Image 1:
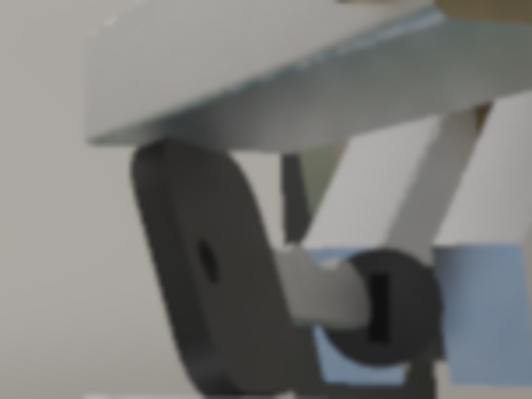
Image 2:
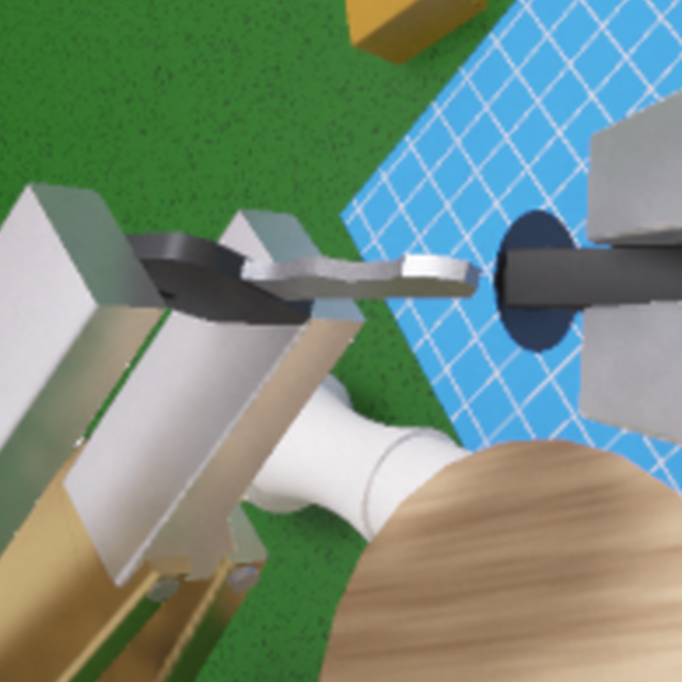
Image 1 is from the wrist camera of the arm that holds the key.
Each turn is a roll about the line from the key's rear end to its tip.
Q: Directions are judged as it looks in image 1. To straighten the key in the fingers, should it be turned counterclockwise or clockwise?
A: clockwise
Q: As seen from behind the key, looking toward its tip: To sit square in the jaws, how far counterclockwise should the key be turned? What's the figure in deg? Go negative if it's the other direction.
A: -17
